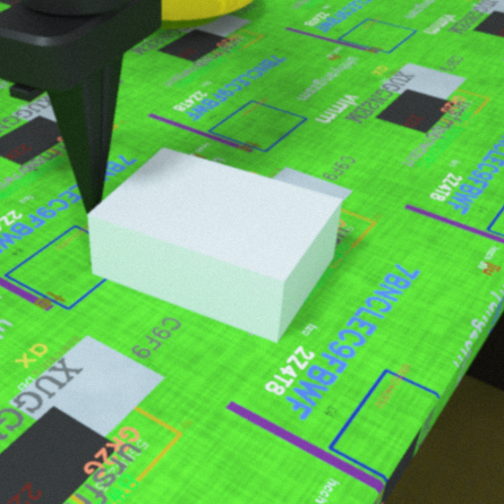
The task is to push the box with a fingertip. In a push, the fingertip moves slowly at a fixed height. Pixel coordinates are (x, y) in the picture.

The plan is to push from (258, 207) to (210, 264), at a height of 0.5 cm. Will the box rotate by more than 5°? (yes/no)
no
